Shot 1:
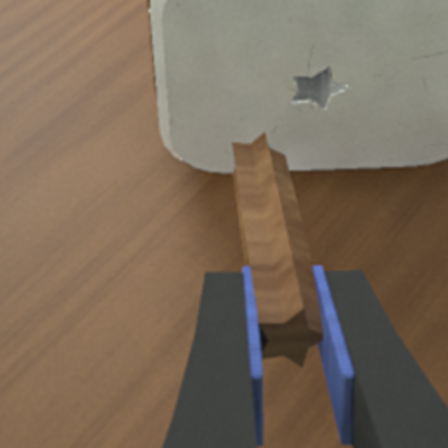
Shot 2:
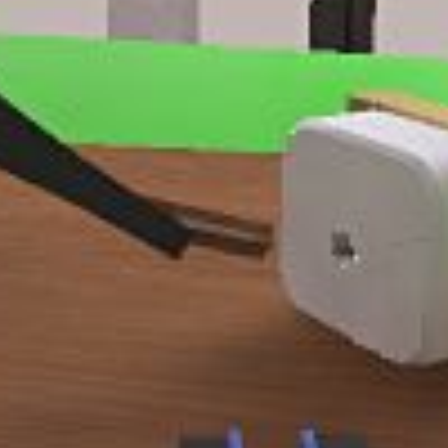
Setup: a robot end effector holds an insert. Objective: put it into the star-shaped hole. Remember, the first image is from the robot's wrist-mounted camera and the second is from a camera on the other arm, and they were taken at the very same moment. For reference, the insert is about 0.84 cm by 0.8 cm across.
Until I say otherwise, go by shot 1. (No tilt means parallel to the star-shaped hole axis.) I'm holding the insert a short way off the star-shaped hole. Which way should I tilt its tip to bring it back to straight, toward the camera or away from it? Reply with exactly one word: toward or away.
toward
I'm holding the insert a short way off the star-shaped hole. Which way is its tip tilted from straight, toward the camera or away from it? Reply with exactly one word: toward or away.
away
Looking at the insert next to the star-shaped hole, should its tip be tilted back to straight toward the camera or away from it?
Its tip should be tilted back toward the camera.
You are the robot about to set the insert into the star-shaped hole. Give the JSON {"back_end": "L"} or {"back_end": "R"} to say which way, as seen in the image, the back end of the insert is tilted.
{"back_end": "R"}
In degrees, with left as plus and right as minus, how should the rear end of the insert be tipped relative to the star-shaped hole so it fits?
+4°
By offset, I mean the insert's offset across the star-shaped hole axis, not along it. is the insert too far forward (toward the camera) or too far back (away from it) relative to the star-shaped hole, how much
too far forward, 2.6 mm
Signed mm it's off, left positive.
10.6 mm
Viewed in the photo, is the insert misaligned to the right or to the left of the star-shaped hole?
Left
